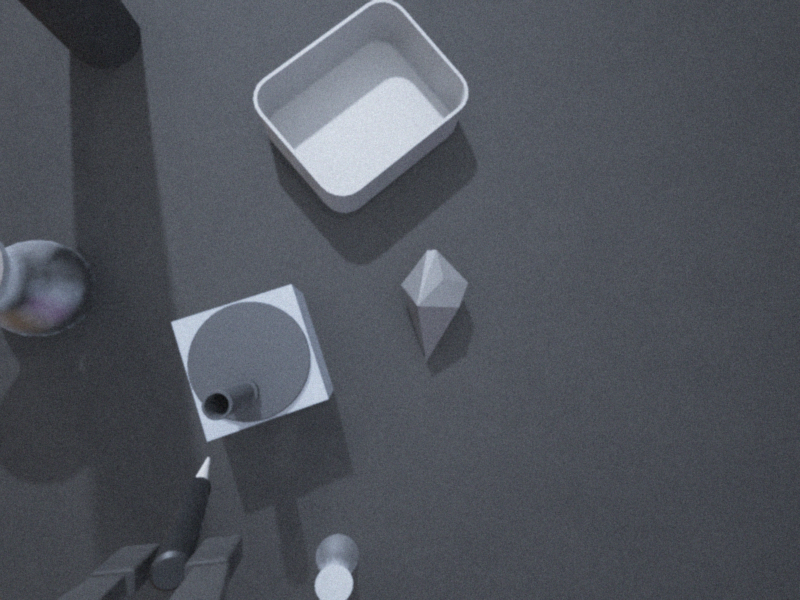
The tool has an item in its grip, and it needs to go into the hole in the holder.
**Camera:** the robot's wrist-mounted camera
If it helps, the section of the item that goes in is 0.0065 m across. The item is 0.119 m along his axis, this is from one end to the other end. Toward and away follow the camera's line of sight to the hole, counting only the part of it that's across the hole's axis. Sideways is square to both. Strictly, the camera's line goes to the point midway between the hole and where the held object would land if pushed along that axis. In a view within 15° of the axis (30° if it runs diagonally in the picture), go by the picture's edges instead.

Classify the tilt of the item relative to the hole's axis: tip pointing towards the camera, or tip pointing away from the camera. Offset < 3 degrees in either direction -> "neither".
away

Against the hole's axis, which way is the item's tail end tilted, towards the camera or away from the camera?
towards
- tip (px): (208, 458)
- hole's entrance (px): (216, 405)
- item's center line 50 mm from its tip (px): (198, 488)
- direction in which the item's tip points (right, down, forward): [-0.34, 0.10, 0.93]
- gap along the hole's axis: 0.0211 m
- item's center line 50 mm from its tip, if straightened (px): (163, 493)
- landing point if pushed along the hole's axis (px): (221, 448)
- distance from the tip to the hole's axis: 0.0245 m
